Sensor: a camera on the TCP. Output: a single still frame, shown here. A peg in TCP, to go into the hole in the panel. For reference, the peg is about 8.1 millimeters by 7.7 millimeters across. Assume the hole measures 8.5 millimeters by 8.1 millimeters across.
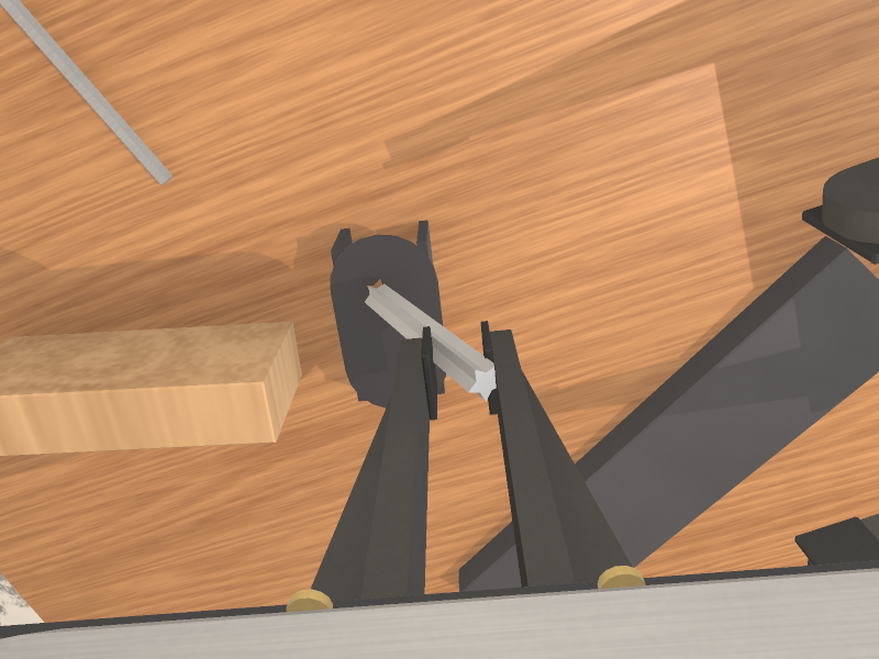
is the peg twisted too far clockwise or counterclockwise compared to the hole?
clockwise
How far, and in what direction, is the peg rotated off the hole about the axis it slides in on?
24 degrees clockwise
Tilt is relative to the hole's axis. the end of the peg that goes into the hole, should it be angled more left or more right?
right
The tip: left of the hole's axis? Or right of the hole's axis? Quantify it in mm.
0.0 mm
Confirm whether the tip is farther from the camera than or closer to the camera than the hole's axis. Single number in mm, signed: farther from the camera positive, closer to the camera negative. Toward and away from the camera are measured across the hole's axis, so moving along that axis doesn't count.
0.1
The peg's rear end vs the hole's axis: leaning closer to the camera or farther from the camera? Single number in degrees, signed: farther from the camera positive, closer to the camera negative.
-12
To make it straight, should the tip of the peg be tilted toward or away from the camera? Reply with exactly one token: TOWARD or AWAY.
TOWARD
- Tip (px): (377, 295)
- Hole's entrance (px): (377, 292)
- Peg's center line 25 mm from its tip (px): (406, 319)
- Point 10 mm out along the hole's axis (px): (374, 305)
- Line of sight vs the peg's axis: 24°
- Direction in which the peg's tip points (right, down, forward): [-0.40, -0.30, 0.87]
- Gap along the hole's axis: 2.7 mm
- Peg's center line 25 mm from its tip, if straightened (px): (368, 332)
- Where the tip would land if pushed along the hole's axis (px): (377, 292)
